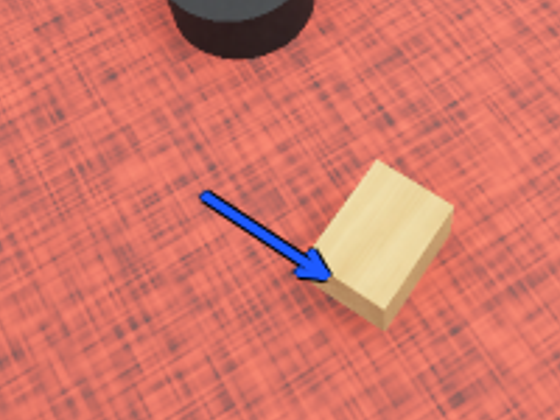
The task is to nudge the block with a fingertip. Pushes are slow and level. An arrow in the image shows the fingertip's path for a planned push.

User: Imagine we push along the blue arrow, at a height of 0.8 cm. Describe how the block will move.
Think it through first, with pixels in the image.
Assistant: The push goes from (205, 196) to (324, 274).
In the image, it goes mostly right.
The center of mass is at (380, 245).
The push's line passes below the center of mass.
Pushing right, below the center of mass, turns it counterclockwise.
Answer: It slides, and turns counterclockwise by about 30° (seen from above).
